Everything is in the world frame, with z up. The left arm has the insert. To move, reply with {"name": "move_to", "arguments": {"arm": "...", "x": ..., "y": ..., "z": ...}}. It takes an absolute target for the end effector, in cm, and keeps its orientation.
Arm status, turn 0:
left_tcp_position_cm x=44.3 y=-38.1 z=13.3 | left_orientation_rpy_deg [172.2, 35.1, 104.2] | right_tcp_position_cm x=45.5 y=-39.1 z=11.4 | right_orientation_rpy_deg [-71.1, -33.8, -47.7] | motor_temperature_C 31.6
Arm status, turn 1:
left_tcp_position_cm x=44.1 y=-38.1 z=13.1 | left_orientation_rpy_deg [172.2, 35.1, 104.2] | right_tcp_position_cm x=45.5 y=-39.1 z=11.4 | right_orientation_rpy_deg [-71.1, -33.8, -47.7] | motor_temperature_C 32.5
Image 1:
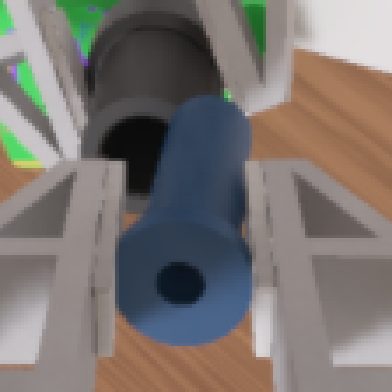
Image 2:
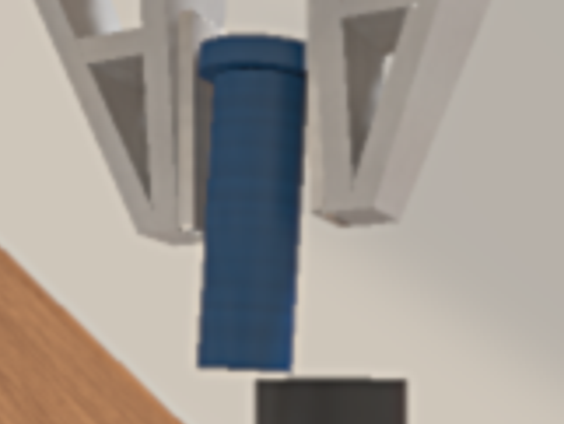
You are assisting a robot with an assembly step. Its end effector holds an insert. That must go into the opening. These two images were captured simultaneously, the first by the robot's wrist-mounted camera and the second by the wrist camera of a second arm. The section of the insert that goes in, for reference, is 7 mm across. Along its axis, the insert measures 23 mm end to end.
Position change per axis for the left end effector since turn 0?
x=-0.2 y=0.0 z=-0.2
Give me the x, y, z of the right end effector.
x=45.5 y=-39.1 z=11.4
